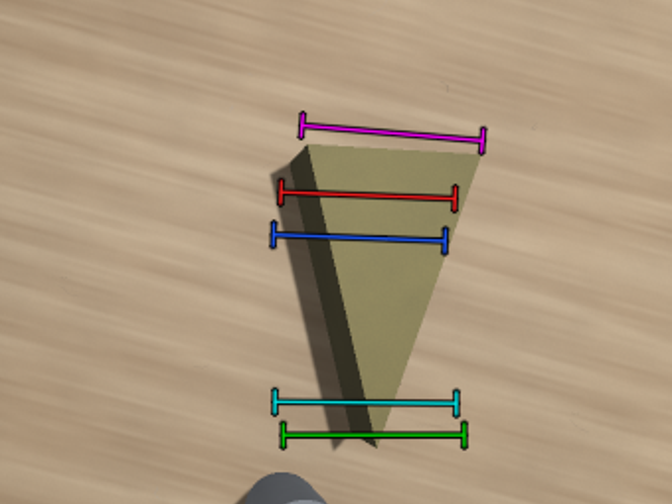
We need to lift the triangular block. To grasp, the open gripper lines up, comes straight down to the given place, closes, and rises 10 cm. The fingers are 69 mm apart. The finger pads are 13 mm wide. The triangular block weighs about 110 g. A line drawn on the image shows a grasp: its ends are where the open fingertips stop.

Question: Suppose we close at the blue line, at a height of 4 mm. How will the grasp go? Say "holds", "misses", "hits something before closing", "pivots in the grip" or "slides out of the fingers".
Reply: holds
